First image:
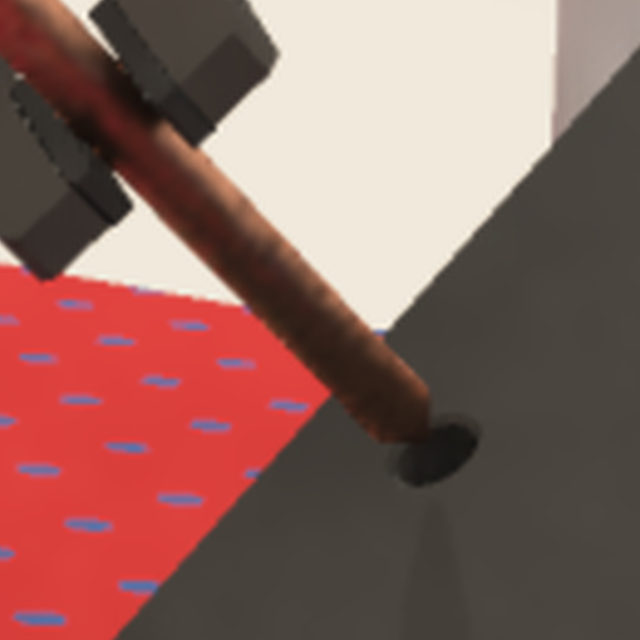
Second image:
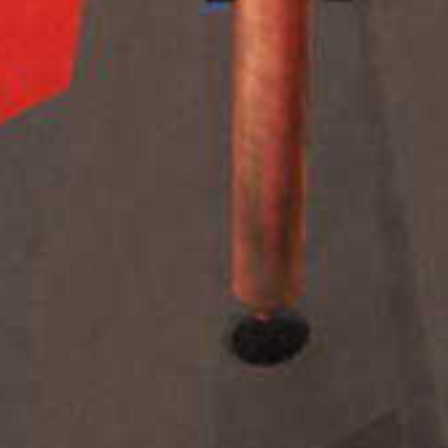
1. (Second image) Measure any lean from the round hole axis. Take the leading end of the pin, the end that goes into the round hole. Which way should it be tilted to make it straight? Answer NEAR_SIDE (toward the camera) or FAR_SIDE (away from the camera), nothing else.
NEAR_SIDE

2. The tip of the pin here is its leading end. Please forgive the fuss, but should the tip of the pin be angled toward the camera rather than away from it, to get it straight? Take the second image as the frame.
Yes

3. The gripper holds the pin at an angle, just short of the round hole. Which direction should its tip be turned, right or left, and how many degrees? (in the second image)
Right, 13.3 degrees
